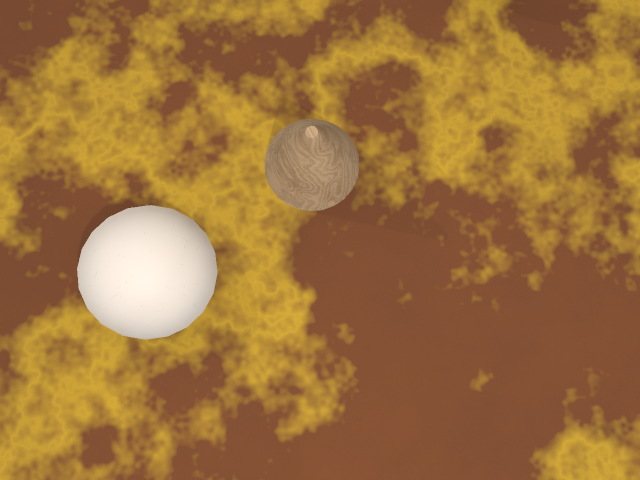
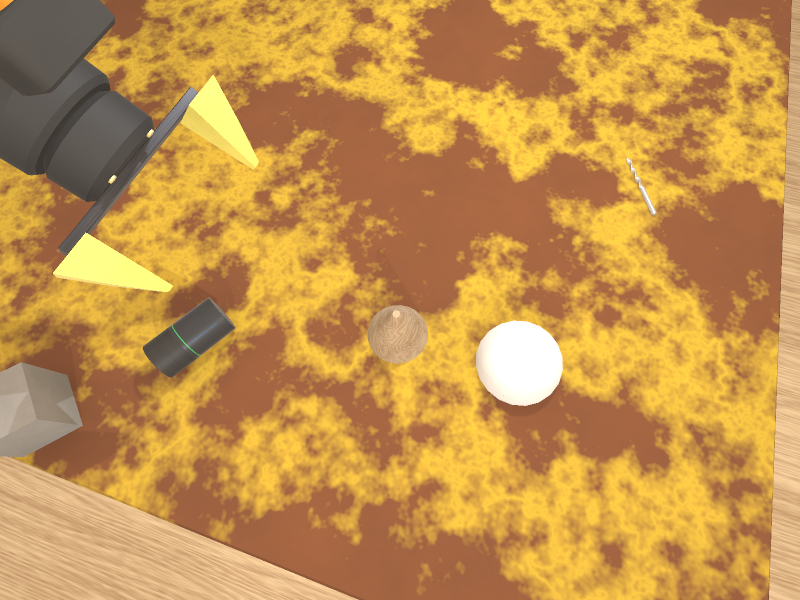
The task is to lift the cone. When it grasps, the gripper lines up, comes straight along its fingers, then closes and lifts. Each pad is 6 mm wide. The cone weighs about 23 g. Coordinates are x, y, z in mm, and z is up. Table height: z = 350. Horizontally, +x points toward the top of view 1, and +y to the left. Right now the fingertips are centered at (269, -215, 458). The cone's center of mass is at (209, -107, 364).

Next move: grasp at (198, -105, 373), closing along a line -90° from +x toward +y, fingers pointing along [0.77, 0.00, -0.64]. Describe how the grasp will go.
It slips out as the fingers close.
